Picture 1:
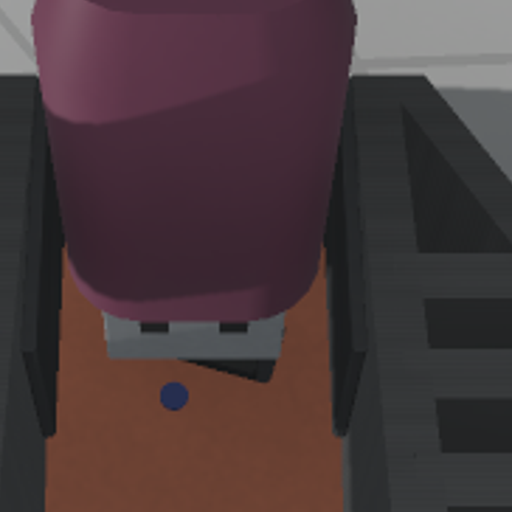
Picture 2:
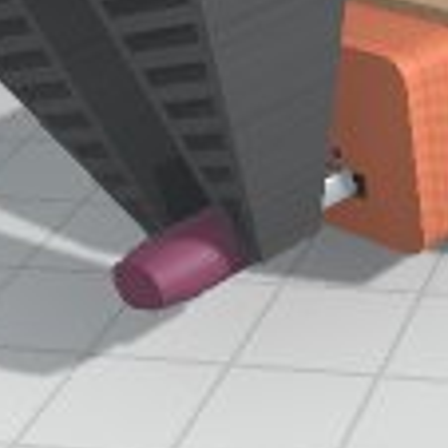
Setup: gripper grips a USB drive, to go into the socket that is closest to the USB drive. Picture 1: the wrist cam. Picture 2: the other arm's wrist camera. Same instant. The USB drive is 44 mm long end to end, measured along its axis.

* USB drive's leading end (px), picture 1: (194, 330)
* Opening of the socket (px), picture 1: (195, 331)
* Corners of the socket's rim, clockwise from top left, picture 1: (124, 280), (287, 324), (269, 385), (103, 338)
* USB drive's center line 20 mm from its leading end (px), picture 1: (194, 193)
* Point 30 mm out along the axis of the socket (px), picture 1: (195, 110)
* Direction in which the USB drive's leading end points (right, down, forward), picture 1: [0.00, 0.49, 0.87]
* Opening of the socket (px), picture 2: (341, 179)
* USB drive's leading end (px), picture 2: (331, 179)
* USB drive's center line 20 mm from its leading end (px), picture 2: (247, 226)
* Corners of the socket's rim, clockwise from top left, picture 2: (314, 158), (364, 175), (367, 200), (318, 183)
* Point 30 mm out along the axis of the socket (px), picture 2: (213, 250)
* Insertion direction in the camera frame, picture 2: [0.63, -0.49, 0.60]
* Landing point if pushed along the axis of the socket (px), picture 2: (340, 175)
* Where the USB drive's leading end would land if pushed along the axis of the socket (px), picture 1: (194, 342)
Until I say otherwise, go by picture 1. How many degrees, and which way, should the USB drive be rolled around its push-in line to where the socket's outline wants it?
17° clockwise.
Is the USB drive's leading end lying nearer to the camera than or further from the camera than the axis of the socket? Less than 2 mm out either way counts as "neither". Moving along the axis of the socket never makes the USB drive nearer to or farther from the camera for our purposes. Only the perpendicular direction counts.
neither
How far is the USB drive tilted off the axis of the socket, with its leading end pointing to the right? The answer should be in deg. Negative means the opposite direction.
0
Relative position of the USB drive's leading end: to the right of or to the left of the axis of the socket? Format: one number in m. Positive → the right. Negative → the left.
-0.0001
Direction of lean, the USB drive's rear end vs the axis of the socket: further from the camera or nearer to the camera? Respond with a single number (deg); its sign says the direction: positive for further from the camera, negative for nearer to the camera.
0
